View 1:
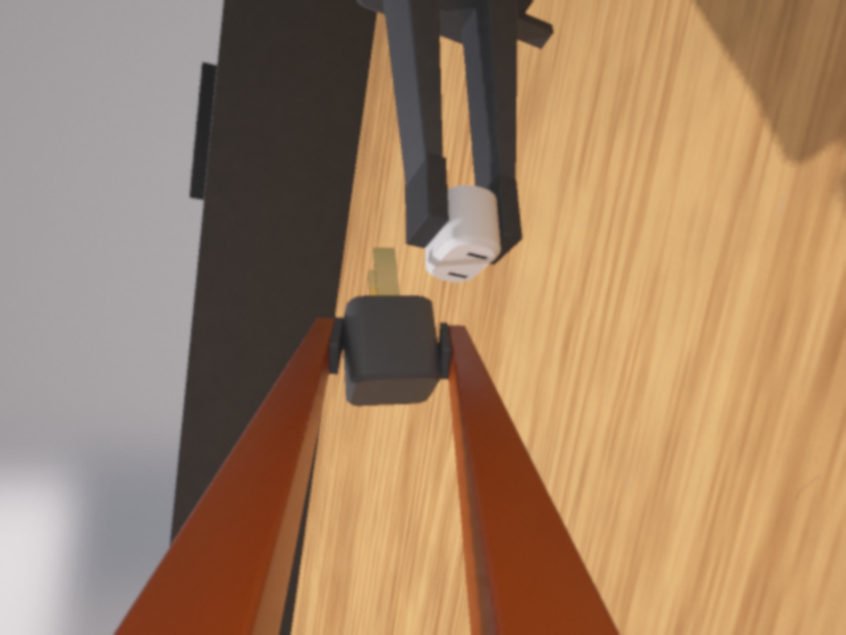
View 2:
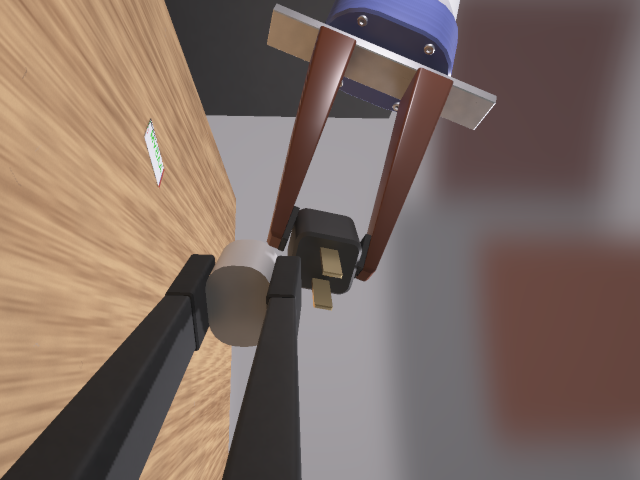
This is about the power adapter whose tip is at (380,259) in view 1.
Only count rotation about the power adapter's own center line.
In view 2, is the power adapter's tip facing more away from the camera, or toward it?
Toward

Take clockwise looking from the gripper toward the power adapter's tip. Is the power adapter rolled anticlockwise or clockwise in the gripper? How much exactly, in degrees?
Clockwise, 7°

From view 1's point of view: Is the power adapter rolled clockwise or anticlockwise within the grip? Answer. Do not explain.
Clockwise
